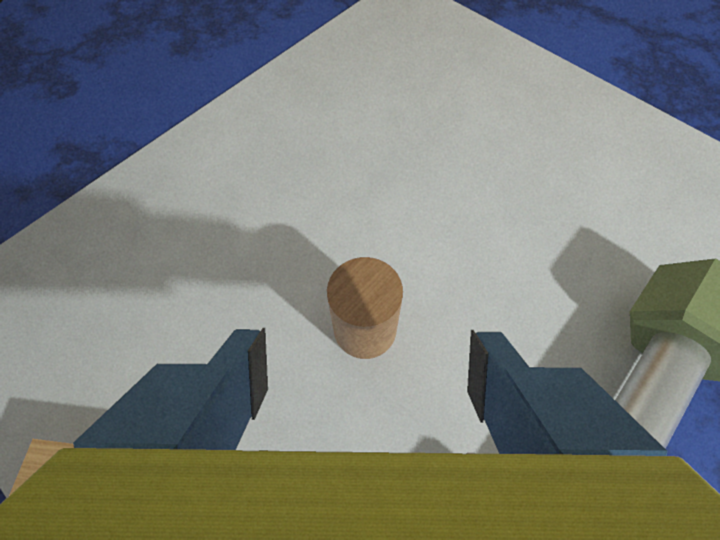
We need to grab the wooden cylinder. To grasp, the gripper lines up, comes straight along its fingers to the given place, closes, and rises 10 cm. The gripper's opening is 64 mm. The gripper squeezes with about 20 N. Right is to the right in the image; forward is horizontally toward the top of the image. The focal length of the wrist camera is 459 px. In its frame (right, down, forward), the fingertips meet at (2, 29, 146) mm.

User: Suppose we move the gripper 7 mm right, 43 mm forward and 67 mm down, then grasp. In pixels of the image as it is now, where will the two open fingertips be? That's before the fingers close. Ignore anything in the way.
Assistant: (315, 310) and (445, 311)

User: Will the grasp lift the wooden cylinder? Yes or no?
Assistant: Yes

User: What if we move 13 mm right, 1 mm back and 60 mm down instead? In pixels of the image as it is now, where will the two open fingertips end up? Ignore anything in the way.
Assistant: (324, 400) and (472, 401)

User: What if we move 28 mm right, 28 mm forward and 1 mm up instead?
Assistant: (355, 278) and (542, 279)
